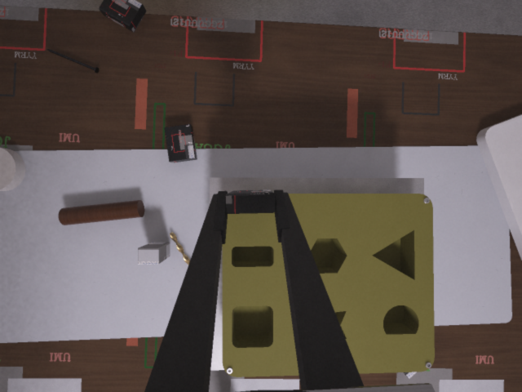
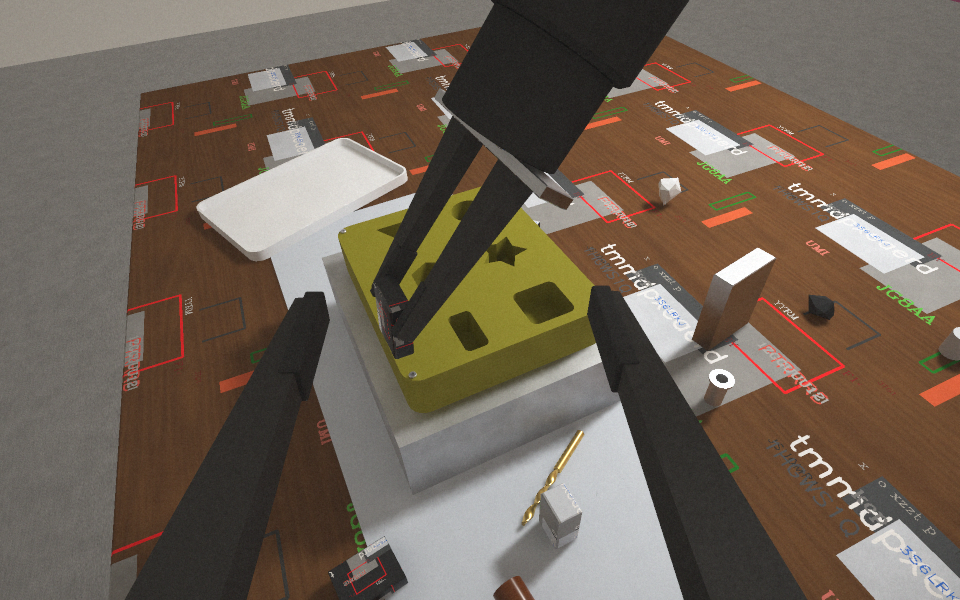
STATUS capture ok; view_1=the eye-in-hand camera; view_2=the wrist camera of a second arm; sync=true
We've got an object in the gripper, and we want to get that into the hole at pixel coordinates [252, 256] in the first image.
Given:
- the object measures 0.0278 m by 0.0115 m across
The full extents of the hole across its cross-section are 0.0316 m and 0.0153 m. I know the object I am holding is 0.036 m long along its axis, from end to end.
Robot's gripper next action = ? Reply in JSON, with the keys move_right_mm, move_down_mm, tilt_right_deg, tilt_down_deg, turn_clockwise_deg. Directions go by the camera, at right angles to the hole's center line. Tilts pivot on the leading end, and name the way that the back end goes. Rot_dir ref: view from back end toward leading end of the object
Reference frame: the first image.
{"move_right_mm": 0.8, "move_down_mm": 43.5, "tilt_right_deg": 1, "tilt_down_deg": -5, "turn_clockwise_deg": 1}
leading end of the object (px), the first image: (251, 198)
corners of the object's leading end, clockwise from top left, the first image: (231, 190), (271, 189), (271, 206), (231, 207)
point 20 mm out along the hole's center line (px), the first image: (252, 262)
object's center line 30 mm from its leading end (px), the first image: (250, 202)
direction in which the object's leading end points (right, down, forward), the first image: [-0.02, -0.06, 1.00]
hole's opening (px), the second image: (467, 330)
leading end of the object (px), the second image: (396, 339)
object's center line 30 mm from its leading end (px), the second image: (392, 301)
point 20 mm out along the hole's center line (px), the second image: (465, 307)
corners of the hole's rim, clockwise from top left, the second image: (446, 317), (468, 309), (490, 343), (467, 352)
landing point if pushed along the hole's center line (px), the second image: (400, 356)
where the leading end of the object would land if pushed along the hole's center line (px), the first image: (251, 198)

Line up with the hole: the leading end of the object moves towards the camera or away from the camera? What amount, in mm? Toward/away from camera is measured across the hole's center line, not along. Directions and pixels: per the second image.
away, 12.0 mm
